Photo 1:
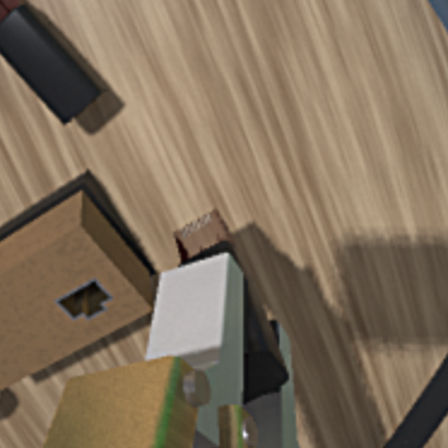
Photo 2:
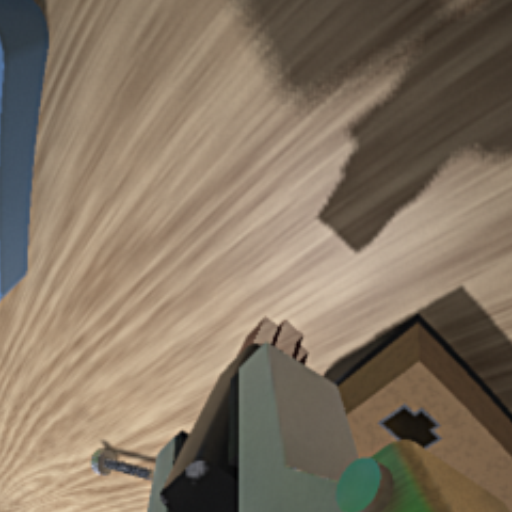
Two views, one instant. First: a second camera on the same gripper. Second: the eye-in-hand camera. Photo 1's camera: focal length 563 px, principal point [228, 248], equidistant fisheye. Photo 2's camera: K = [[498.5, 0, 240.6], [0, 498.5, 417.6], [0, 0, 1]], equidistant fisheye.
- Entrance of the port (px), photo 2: [410, 430]
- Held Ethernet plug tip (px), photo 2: [277, 343]
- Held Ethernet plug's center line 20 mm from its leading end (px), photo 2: [257, 397]
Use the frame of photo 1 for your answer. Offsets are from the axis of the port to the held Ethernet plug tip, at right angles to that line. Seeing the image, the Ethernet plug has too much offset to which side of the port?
The right
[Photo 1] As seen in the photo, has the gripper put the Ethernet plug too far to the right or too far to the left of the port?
It has put it too far to the right.
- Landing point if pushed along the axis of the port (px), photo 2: [280, 335]
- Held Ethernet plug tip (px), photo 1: [201, 229]
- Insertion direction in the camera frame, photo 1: [-0.19, -0.57, 0.80]
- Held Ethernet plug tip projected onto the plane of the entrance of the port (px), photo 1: [199, 222]
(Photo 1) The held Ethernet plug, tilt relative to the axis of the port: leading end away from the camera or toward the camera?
Toward
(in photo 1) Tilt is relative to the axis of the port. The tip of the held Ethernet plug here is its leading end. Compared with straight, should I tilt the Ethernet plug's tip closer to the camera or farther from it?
Farther from the camera.
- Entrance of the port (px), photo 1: [83, 299]
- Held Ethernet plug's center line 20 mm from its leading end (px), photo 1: [218, 284]
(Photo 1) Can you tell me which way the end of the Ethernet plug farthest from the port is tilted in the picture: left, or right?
Right
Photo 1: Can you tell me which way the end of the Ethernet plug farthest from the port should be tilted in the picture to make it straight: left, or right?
Left
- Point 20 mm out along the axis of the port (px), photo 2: [407, 494]
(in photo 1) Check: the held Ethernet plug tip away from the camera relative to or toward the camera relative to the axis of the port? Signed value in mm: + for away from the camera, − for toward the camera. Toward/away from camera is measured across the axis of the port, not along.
-20.8
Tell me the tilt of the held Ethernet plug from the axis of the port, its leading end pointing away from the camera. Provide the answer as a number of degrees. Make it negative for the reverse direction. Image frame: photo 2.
3
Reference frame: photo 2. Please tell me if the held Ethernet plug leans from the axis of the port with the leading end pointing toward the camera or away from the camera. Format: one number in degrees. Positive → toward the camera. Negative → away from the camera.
-3
